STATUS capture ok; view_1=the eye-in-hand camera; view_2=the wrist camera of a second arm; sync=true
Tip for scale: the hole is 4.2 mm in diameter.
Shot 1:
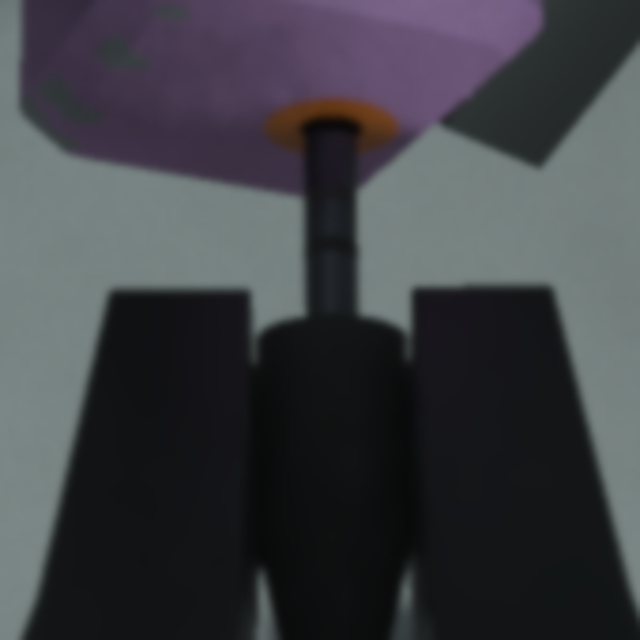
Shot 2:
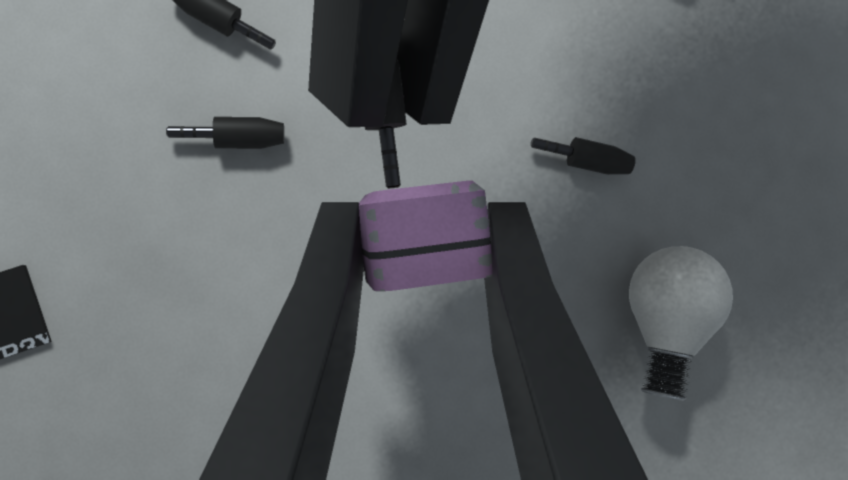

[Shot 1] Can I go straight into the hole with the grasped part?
Yes. It's lined up and straight, so slide it straight in.
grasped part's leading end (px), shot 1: (330, 135)
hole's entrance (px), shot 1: (331, 127)
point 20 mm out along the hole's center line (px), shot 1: (334, 421)
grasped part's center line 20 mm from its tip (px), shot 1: (332, 431)
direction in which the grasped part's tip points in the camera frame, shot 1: [-0.02, -0.96, 0.29]
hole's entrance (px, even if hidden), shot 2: (393, 190)
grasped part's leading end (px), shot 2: (393, 188)
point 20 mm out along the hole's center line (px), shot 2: (382, 103)
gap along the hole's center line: 0.6 mm
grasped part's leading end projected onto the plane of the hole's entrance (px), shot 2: (393, 190)
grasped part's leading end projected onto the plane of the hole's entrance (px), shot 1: (329, 126)
